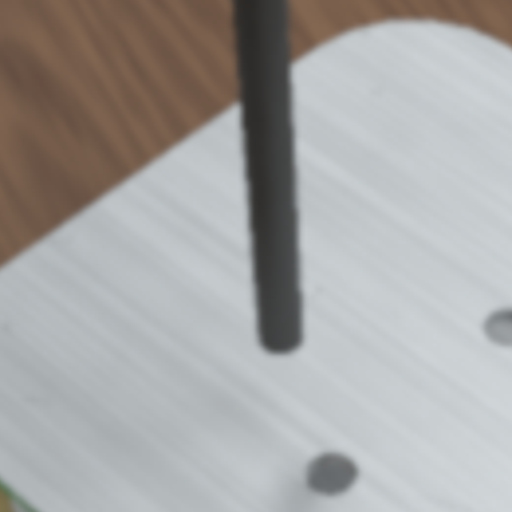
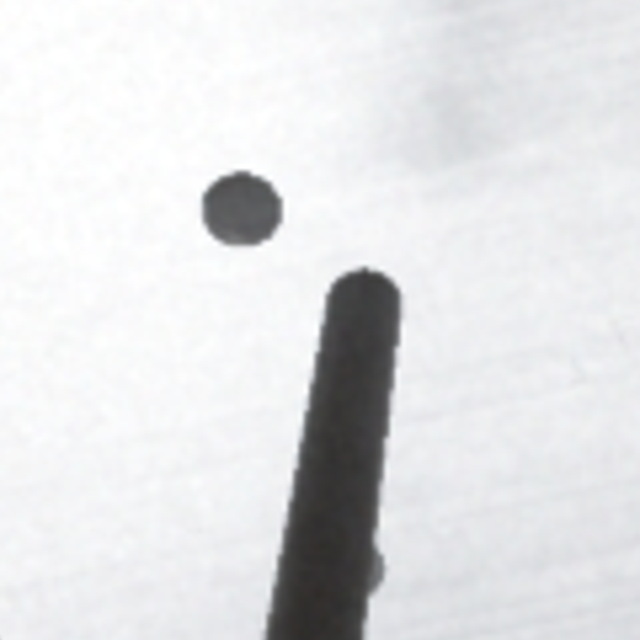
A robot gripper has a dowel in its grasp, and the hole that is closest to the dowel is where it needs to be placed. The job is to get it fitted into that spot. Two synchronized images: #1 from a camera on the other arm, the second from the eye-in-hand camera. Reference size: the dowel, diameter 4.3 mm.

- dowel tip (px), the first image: (280, 339)
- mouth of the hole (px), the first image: (331, 473)
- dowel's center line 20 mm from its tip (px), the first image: (271, 185)
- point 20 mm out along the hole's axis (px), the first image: (321, 335)
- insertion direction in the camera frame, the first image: [0.01, 0.58, 0.82]
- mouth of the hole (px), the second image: (241, 210)
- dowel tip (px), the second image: (364, 300)
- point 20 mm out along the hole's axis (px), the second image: (205, 372)
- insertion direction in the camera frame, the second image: [0.00, -0.25, 0.97]
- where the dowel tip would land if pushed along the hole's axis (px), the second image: (373, 210)
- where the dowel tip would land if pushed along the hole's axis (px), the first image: (288, 418)

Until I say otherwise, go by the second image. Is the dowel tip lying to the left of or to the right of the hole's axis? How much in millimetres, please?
right, 8 mm

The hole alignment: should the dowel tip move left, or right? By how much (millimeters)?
left, 8 mm

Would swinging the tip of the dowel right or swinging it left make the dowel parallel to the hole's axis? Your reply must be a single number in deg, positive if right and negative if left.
-1

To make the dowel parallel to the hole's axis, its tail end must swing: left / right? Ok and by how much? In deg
right, 1°

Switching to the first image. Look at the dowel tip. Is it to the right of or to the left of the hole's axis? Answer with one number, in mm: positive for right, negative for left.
-4

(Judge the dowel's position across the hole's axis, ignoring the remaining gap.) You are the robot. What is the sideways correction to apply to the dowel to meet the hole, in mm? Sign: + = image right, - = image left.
+4 mm
